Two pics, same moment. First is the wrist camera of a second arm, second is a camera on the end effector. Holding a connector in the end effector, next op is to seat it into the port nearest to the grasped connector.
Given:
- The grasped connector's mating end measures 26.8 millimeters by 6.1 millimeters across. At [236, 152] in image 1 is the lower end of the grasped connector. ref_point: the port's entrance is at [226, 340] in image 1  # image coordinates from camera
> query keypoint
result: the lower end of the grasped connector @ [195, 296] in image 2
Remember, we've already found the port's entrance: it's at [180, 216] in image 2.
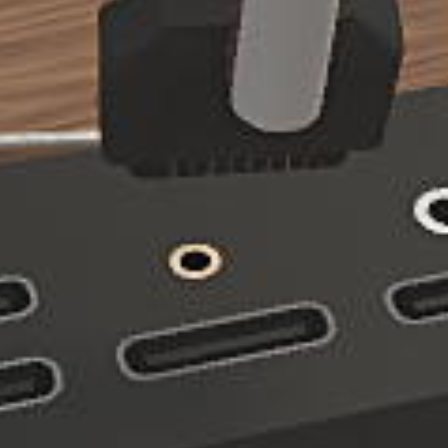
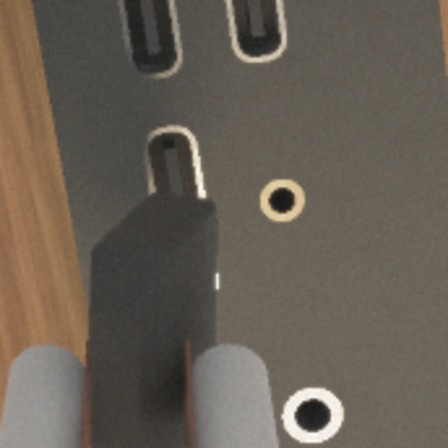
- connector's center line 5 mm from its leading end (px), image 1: [238, 131]
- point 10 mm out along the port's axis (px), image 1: [226, 284]
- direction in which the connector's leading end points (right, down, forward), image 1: [-0.05, 0.51, 0.86]
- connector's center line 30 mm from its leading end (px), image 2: [122, 387]
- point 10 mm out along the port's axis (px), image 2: [184, 236]
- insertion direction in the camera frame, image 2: [-0.03, -0.26, 0.97]
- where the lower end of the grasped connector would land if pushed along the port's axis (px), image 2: [182, 225]
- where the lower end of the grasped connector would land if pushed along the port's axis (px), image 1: [238, 338]
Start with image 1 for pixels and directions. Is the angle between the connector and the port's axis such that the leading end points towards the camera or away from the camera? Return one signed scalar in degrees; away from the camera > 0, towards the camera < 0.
20
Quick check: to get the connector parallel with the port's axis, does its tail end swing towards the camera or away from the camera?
away
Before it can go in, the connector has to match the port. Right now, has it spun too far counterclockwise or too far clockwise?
clockwise
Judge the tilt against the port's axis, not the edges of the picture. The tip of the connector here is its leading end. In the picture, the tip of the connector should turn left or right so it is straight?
right
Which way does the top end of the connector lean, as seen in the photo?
Right
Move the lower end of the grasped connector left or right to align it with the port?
left
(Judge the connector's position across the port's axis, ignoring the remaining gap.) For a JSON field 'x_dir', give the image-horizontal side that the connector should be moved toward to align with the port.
left
